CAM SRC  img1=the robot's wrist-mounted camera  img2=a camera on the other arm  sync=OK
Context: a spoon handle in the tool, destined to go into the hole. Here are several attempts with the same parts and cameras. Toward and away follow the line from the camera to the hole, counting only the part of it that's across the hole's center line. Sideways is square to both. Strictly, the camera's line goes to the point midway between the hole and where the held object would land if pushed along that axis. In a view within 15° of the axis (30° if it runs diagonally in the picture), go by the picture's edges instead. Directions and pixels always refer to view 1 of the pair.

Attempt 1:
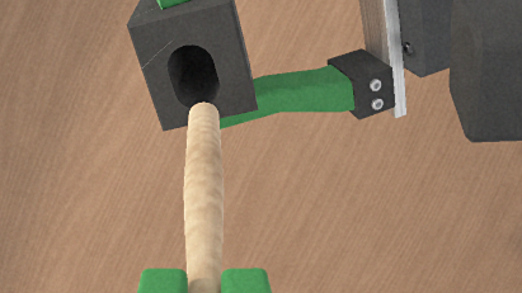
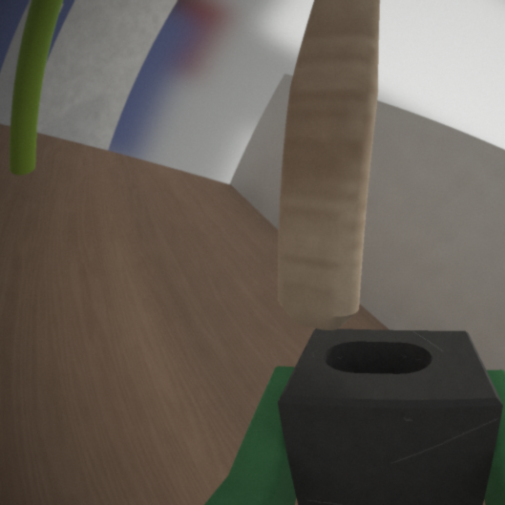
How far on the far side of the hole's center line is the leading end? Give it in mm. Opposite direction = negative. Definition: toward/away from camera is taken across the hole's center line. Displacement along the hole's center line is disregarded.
+11.7
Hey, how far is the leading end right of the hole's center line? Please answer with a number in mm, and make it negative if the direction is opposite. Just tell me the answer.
+3.7
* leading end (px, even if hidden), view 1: [203, 122]
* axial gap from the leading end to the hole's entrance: 7.2 mm

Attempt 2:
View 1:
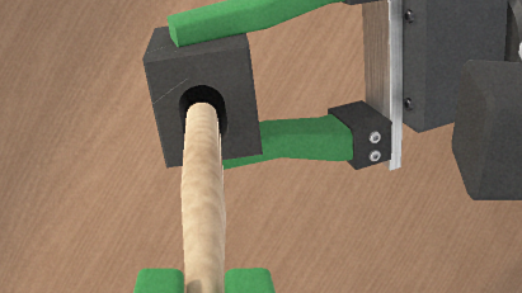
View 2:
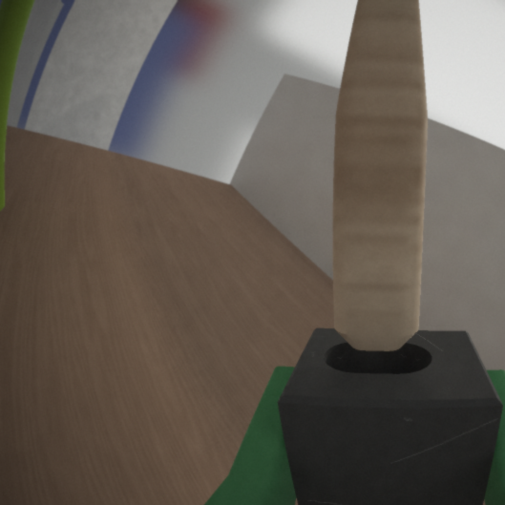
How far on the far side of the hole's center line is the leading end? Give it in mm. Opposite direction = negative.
+0.3
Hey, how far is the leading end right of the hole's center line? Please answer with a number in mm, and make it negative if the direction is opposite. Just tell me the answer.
+0.1
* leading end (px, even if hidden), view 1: [203, 122]
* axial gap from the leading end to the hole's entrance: 2.6 mm

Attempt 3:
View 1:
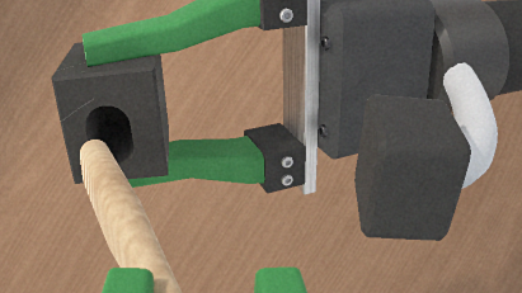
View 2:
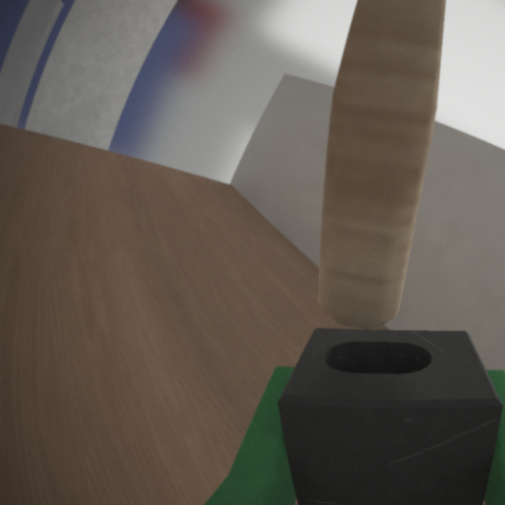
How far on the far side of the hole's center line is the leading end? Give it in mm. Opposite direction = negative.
+6.3
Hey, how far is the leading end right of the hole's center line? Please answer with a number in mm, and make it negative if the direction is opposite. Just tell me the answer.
-3.0
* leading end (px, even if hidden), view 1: [93, 161]
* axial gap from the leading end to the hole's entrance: 6.1 mm

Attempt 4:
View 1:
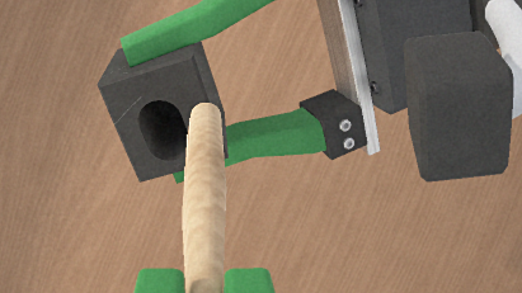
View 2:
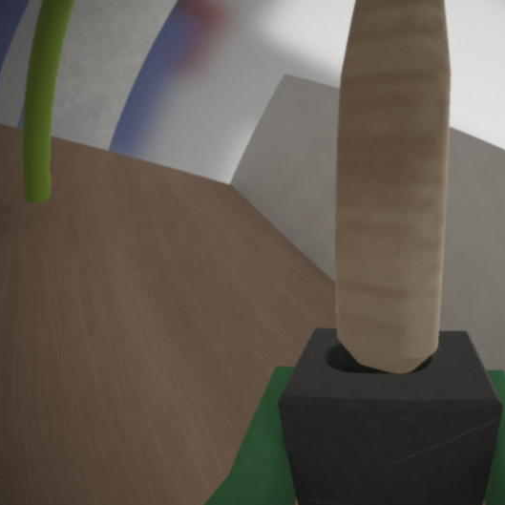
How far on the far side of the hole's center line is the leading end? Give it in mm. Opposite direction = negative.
-7.4
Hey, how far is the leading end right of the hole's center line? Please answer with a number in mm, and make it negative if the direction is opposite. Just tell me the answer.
+12.3
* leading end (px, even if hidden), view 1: [203, 122]
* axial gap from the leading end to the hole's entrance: 6.1 mm

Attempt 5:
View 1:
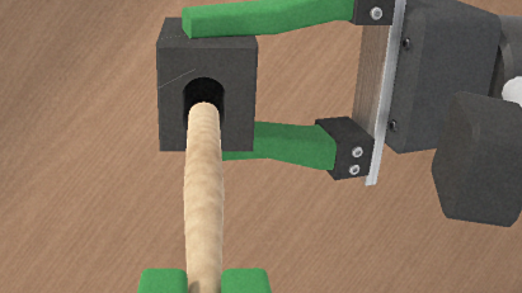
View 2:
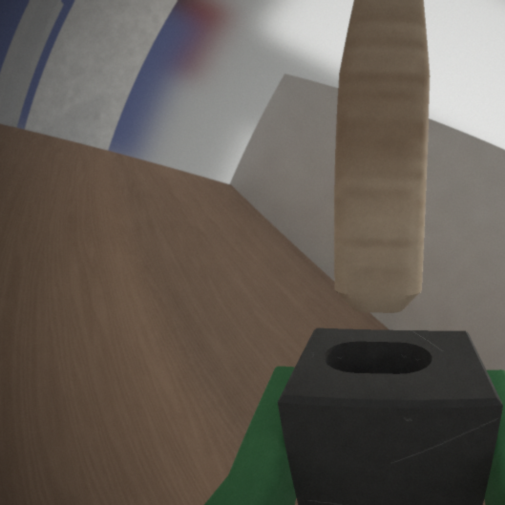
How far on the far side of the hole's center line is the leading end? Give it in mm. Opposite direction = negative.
0.0
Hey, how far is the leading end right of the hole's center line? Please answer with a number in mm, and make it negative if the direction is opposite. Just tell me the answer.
0.0
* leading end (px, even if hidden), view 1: [203, 122]
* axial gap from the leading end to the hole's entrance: 10.6 mm

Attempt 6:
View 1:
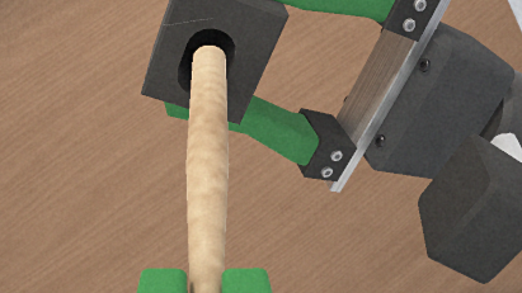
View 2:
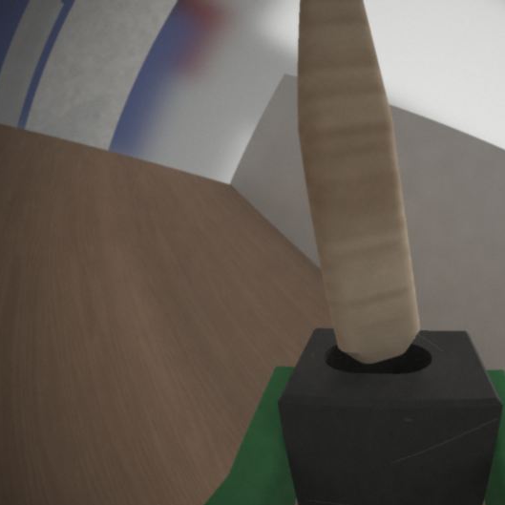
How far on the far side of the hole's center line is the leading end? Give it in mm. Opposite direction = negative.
-0.7
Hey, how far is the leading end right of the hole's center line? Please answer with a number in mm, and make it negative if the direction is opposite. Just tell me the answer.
+1.0
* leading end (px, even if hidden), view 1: [209, 63]
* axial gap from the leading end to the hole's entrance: 1.0 mm
